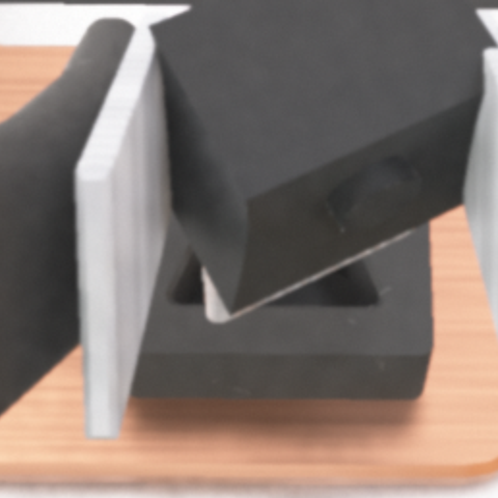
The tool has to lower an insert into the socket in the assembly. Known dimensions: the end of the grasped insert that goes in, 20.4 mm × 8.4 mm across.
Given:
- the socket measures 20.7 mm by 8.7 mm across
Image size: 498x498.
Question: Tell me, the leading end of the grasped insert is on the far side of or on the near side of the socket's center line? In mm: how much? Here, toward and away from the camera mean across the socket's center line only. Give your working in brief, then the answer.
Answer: Leading end at (294, 239), socket at (276, 263)
Gap along the axis ≈ 23.2 mm
Pushed straight in, it lands at (291, 339)
Its miss has a component of 76.1 px to the near side
Scale that way ≈ 9.34 px/mm
Offset = 76.1 / 9.34 = 8.1 mm
Answer: 8.1 mm to the near side
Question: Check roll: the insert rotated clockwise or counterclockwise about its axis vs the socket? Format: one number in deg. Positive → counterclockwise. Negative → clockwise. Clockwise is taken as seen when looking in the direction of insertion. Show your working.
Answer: Across its leading end, its midline runs from (197, 284) to (388, 195)
Matched to the socket, that would run from (185, 235) to (402, 243)
So it's rolled about 29° counterclockwise
Answer: +29
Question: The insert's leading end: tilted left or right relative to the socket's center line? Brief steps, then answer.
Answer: Leading end at (294, 239)
30 mm back along its center line: (328, 73)
If it were straight, that would be at (301, 62)
The difference has a component of 27.9 px right
At about 13.84 px/mm, that's 27.9 / 13.84 = 2.0 mm
Its rear end leans asin(2.0 / 30) = 4° that way, so its leading end points left
Answer: left
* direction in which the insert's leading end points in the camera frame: [-0.09, 0.48, 0.87]
